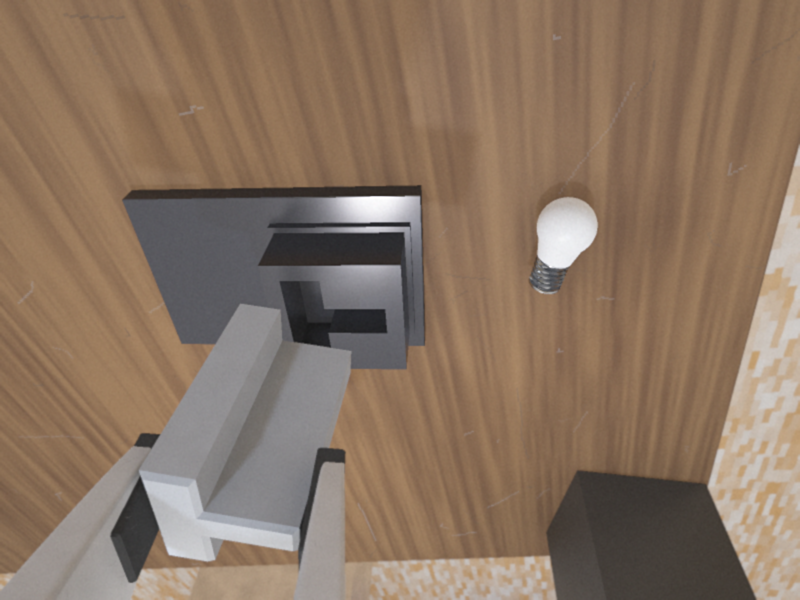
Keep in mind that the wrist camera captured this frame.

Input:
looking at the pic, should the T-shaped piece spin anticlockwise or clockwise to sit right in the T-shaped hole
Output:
anticlockwise
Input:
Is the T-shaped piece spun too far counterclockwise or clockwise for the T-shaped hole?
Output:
Clockwise
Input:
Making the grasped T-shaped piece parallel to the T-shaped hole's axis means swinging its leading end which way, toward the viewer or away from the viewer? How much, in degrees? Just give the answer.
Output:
0°
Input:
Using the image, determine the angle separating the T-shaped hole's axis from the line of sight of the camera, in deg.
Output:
41
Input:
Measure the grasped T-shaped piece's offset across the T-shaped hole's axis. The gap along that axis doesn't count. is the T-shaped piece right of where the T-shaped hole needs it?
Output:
no
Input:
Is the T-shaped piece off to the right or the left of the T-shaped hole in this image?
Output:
The left
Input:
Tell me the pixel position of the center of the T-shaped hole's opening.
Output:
(337,321)
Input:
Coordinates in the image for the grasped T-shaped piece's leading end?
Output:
(299,351)
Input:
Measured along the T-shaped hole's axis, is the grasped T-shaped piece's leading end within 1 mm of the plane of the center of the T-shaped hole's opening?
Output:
No
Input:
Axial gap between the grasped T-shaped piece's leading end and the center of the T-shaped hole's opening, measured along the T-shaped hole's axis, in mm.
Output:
23 mm
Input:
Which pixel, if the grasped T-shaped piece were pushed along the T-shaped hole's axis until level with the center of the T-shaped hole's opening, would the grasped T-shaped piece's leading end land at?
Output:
(313,304)
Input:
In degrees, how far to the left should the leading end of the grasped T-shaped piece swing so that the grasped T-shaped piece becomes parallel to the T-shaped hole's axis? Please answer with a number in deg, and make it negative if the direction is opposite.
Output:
+4
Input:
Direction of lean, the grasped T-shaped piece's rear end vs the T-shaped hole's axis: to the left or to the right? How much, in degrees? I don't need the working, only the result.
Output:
4° left
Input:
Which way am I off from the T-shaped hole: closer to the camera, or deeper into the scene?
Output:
Closer to the camera.
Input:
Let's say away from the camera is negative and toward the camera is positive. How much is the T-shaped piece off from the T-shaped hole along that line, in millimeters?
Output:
+4 mm
